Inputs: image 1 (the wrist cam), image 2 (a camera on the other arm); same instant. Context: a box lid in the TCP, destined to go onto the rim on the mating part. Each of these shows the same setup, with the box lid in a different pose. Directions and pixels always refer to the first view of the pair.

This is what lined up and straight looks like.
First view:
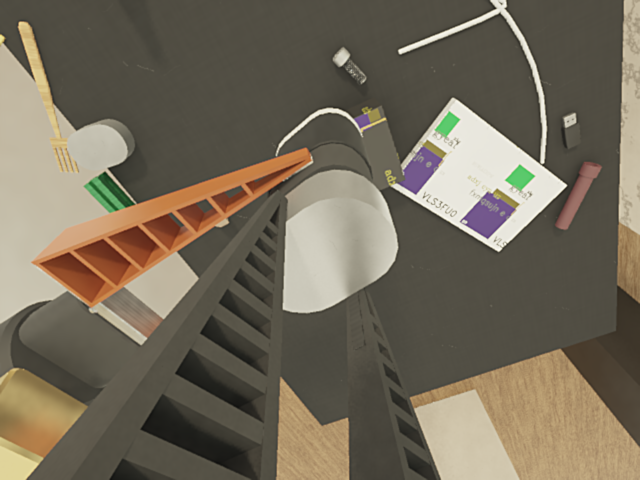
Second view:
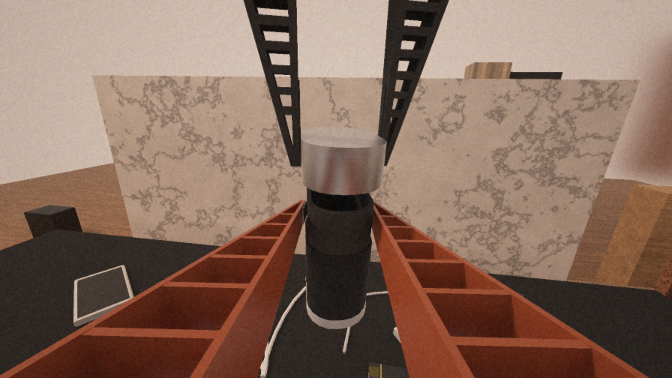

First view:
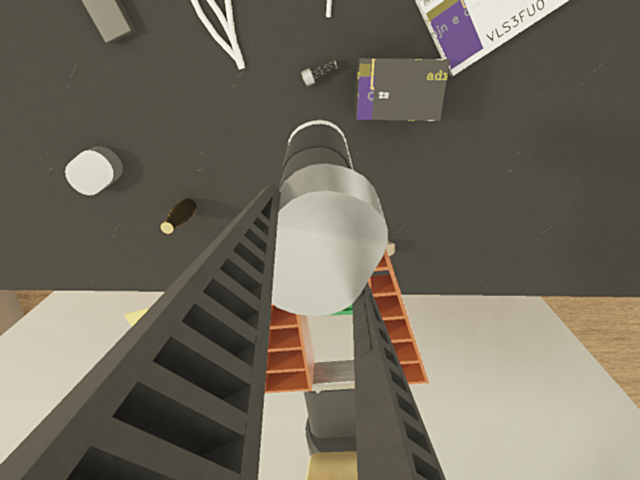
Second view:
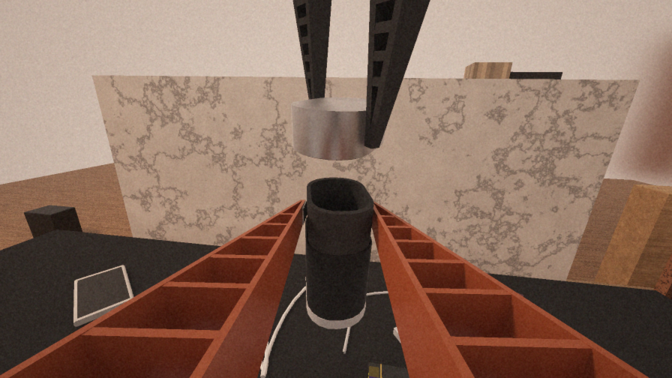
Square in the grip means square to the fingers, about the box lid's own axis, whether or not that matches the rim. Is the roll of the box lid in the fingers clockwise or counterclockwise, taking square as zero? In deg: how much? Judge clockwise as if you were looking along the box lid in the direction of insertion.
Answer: counterclockwise, 30 degrees
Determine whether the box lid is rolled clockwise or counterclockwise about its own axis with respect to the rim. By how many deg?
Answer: clockwise, 36 degrees
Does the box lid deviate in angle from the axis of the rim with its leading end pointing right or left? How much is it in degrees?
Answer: left, 1 degree
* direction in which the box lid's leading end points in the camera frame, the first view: [-0.01, -0.58, 0.81]

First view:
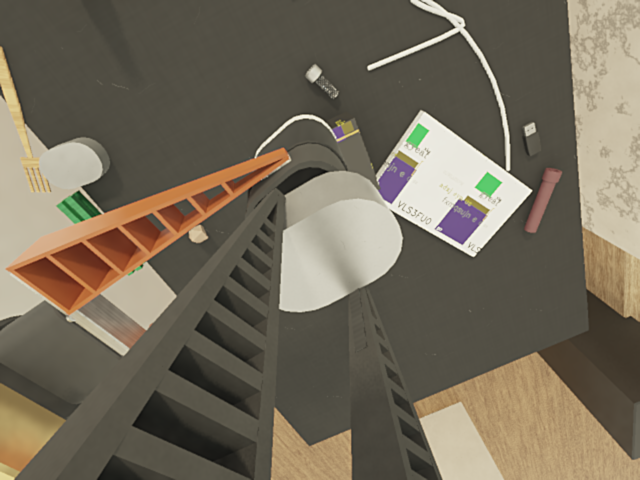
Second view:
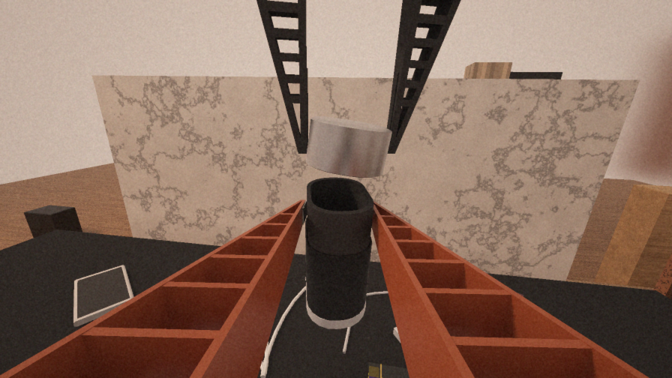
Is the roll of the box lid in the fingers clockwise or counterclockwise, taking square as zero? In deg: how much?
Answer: clockwise, 10 degrees
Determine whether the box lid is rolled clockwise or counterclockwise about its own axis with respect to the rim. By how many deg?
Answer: clockwise, 11 degrees
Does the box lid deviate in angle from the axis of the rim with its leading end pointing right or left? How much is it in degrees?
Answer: left, 6 degrees
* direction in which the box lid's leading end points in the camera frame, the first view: [-0.18, -0.58, 0.79]
